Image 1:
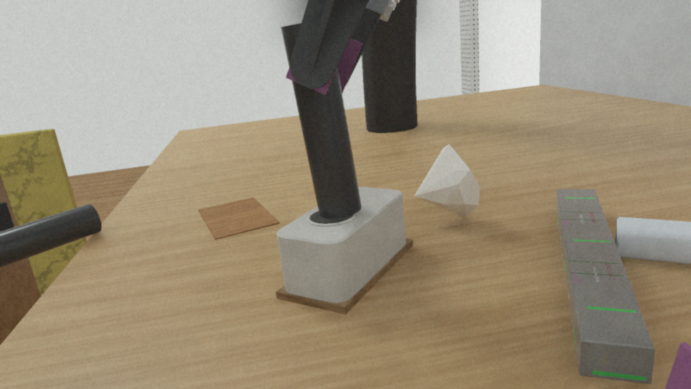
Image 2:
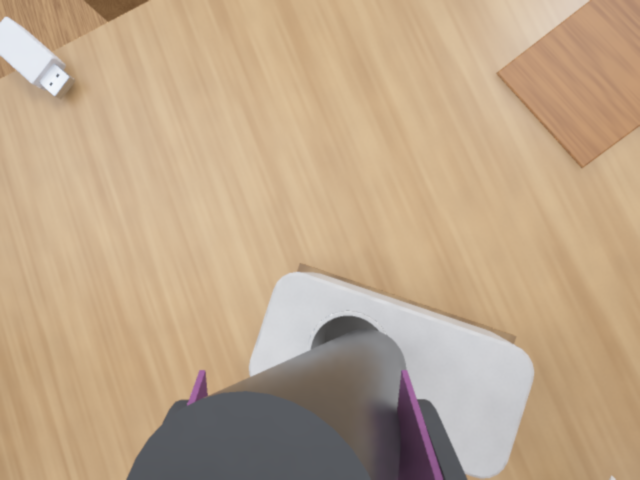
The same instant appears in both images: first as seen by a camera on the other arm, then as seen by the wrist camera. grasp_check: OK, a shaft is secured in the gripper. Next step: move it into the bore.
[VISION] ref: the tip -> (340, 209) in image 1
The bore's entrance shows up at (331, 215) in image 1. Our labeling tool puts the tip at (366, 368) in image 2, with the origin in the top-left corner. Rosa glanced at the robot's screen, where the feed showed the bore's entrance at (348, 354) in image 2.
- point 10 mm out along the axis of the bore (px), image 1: (329, 199)
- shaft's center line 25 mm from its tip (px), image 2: (357, 382)
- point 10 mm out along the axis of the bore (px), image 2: (345, 360)
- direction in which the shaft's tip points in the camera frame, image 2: [0.21, 0.14, 0.97]
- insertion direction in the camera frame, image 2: [0.17, 0.08, 0.98]
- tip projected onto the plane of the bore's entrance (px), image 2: (366, 367)
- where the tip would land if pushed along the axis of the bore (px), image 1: (340, 211)

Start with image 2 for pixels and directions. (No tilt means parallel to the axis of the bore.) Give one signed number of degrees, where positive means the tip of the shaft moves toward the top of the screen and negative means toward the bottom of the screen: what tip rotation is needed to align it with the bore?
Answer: 4

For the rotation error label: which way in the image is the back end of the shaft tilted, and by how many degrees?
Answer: Left, 2°

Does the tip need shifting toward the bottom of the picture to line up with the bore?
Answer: no

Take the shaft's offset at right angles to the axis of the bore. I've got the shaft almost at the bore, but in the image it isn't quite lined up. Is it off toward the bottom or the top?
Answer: bottom

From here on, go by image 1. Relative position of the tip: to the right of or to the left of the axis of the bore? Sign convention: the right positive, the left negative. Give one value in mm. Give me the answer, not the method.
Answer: 5.5
